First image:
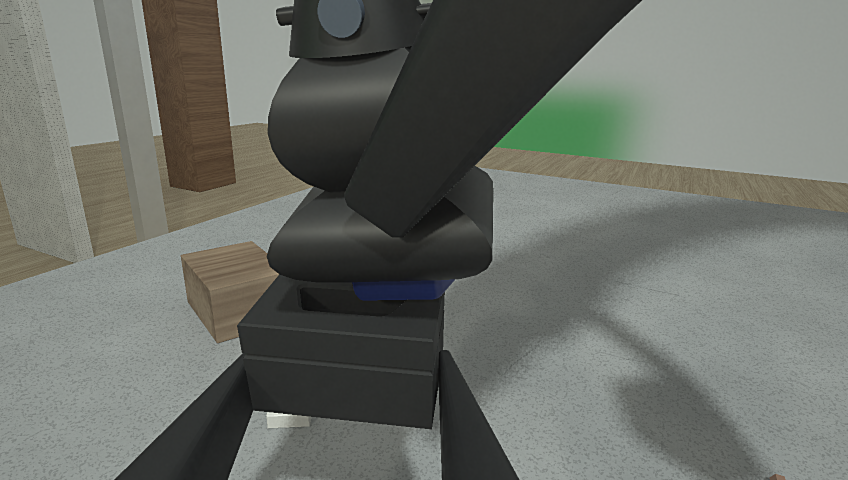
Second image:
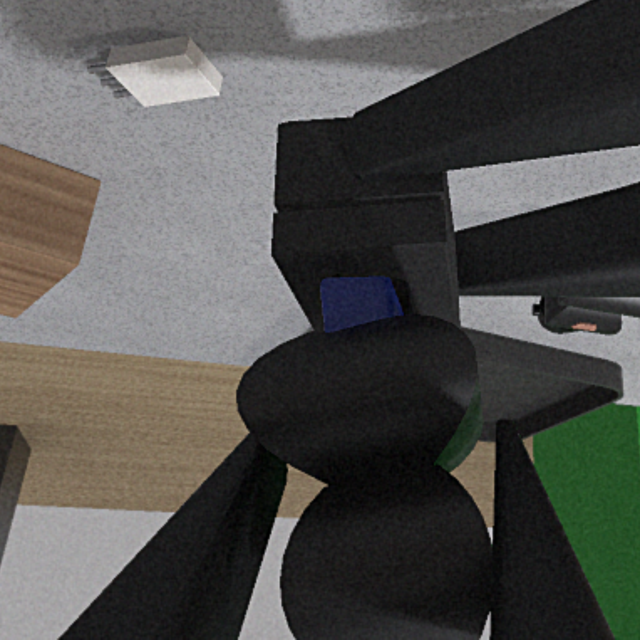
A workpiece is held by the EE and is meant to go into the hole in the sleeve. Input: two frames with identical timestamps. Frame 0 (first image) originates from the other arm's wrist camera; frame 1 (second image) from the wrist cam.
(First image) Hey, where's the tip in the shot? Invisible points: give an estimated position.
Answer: (401, 287)

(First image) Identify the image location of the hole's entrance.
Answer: (349, 299)

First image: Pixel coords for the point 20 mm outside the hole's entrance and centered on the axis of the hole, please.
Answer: (343, 213)

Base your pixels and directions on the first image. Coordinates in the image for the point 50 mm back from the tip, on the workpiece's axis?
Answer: (360, 36)

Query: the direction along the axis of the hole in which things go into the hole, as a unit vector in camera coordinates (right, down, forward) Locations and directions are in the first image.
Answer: [-0.01, 0.91, 0.42]

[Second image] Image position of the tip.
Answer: (366, 299)

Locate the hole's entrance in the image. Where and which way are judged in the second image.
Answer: (379, 306)

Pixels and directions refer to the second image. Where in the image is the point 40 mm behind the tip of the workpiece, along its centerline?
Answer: (404, 592)

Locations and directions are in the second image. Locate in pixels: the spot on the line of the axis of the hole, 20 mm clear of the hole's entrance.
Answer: (381, 430)

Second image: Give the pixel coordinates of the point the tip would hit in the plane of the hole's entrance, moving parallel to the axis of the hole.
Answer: (366, 276)

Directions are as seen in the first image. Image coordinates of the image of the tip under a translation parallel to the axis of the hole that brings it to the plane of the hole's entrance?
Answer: (401, 302)

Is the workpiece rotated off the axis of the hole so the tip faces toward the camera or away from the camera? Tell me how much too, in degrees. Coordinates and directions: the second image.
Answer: Toward, 5.5°

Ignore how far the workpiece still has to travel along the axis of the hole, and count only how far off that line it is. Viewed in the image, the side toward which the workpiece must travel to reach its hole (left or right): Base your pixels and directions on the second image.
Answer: Right

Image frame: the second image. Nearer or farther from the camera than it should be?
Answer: nearer

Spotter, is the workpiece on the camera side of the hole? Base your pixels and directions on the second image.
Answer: Yes

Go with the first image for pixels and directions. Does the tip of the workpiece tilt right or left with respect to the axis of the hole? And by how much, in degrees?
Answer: Right, 7.5°

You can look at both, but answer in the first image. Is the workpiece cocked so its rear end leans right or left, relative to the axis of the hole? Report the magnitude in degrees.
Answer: Left, 7.5°
